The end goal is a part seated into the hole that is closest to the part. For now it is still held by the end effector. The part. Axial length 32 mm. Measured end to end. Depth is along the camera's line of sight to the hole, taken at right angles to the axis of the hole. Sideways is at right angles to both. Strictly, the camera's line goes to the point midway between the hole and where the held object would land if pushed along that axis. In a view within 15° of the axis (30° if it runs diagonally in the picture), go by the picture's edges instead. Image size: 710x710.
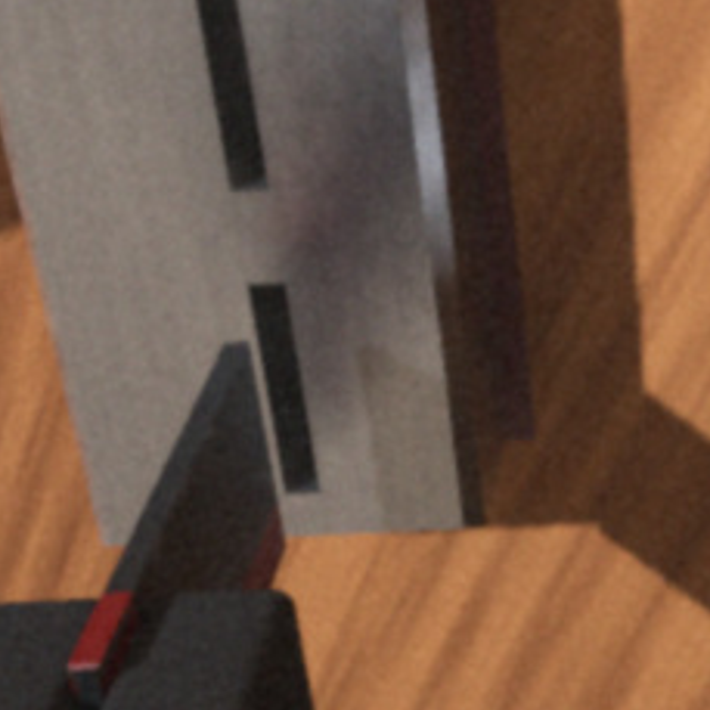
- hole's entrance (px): (285, 392)
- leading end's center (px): (257, 446)
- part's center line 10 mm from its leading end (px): (219, 536)
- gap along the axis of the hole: 6.7 mm
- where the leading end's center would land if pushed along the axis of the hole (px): (279, 392)
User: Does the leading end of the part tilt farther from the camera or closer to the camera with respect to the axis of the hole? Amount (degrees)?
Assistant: 0 deg
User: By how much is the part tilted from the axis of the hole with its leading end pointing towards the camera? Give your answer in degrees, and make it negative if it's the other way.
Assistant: 0
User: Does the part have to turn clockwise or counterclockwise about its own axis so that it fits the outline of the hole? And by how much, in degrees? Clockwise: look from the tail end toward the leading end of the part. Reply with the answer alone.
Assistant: 0 deg
